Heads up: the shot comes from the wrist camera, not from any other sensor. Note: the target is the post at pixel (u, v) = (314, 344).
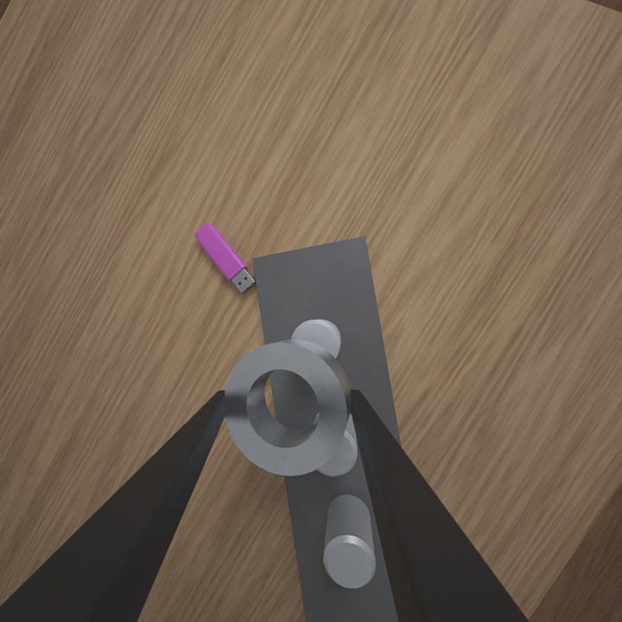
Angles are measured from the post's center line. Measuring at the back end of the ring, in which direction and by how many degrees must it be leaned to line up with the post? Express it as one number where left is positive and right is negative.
-7°
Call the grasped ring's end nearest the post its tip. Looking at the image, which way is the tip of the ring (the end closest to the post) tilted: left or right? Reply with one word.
right
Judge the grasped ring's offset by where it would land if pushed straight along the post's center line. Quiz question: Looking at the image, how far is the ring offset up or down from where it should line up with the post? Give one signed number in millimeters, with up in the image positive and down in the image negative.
-21.8 mm
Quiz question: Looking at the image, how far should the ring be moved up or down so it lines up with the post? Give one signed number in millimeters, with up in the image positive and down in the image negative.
+21.8 mm
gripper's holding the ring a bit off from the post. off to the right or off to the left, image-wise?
to the left
